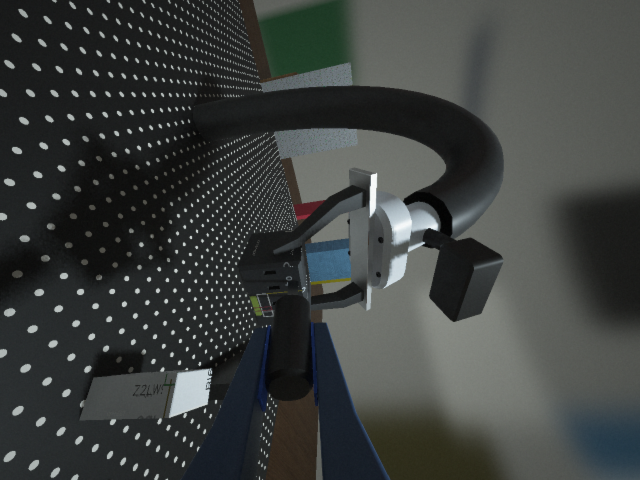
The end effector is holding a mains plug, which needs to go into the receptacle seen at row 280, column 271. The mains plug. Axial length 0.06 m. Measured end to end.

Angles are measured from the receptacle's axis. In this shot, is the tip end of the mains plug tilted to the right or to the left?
It's tilted to the left.

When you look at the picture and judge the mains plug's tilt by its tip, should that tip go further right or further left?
The tip should go further right.

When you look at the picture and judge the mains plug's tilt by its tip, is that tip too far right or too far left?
The tip is too far left.

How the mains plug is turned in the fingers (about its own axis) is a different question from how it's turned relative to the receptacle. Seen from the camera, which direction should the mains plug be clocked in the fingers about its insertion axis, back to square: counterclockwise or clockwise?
counterclockwise

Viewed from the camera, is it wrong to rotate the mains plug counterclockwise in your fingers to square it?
No

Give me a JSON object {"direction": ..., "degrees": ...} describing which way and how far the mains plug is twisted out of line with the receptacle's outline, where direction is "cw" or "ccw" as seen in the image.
{"direction": "cw", "degrees": 8.2}

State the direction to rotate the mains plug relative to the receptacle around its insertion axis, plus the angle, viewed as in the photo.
counterclockwise, 8.2°

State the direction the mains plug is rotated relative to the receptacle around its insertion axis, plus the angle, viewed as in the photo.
clockwise, 8.2°

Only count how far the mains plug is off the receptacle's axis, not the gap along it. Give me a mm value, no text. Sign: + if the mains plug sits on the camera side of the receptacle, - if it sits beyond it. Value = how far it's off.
-5

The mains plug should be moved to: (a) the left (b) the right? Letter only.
a

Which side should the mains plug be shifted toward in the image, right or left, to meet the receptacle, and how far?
Left, 14 mm
